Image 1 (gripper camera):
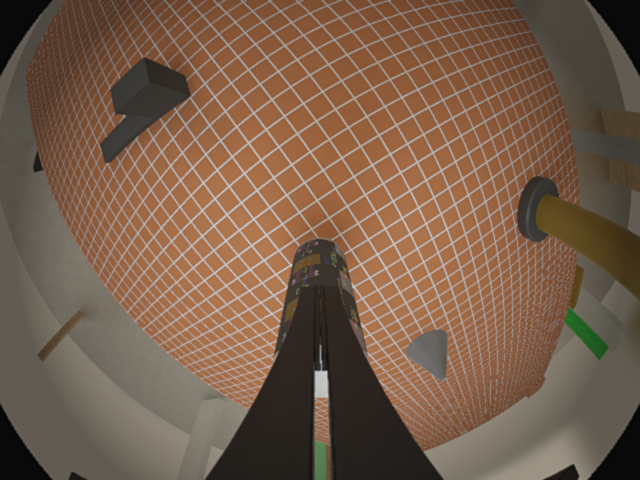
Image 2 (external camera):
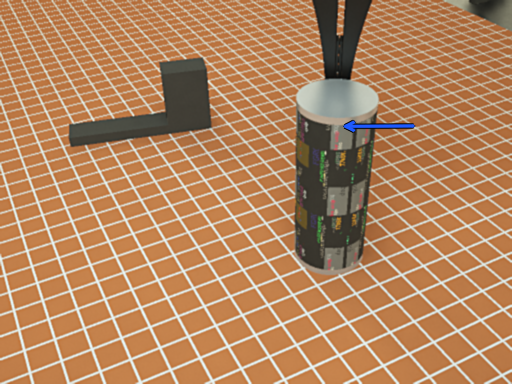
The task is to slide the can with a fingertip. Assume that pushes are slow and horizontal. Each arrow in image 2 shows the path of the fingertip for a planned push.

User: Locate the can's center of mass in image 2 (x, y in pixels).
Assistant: [332, 181]

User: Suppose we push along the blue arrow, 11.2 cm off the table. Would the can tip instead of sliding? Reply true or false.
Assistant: true
